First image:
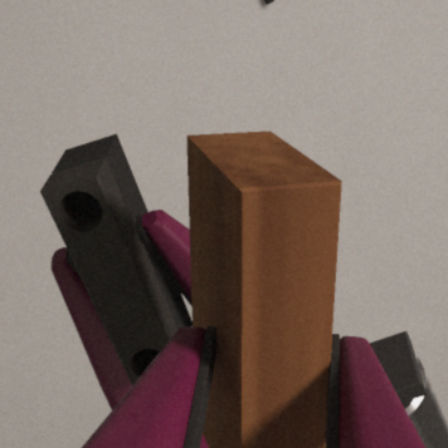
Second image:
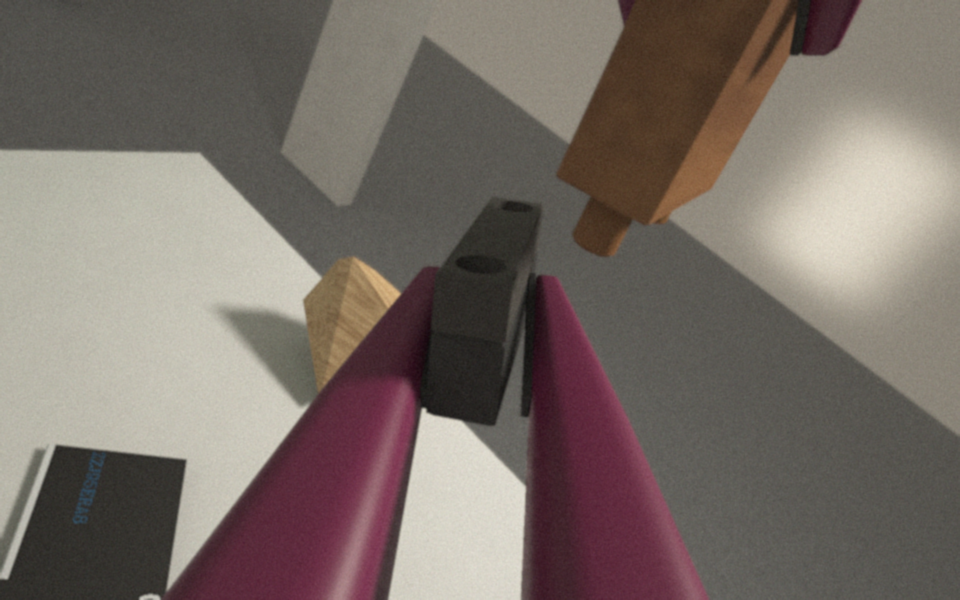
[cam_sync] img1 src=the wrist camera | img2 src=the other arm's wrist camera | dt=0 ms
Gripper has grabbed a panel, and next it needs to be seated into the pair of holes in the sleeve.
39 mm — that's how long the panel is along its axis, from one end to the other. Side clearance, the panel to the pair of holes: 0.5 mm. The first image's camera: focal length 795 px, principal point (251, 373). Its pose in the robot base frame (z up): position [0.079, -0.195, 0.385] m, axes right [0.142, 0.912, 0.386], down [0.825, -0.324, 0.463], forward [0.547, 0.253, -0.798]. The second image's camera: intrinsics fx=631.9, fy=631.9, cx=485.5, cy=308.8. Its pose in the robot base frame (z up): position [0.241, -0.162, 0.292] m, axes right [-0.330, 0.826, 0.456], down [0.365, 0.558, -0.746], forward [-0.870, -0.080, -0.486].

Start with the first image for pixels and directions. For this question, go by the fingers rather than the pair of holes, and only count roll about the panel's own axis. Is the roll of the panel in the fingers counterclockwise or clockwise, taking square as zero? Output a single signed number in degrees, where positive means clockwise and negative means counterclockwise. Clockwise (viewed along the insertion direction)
-1

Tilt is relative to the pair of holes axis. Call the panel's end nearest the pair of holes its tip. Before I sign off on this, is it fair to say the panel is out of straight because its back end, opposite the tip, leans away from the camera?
No

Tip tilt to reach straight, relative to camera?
8° toward the camera.

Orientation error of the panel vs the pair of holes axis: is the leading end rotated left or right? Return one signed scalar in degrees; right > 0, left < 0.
-14

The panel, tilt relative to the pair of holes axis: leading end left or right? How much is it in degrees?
left, 14°

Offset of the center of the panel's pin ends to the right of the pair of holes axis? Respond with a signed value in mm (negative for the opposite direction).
16.7

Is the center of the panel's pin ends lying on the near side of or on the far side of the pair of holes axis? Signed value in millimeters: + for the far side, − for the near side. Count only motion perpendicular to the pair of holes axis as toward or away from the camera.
-10.9

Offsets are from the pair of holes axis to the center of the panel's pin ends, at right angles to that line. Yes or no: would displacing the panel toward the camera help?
No

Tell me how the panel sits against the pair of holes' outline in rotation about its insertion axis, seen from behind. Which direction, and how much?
Clockwise, 18 degrees
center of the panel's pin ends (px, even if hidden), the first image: (218, 266)
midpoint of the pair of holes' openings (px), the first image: (117, 293)
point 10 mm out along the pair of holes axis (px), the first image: (109, 319)
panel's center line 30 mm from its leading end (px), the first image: (267, 339)
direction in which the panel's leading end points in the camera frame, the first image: [-0.27, -0.46, 0.84]
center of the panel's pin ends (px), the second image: (623, 230)
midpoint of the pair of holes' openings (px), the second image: (499, 231)
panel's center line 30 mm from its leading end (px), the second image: (723, 44)
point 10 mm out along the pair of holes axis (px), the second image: (506, 171)
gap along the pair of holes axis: 2.9 mm
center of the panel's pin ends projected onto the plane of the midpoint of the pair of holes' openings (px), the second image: (620, 247)
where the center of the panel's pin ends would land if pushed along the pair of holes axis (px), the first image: (218, 259)

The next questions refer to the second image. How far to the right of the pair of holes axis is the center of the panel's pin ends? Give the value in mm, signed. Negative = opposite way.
19.9
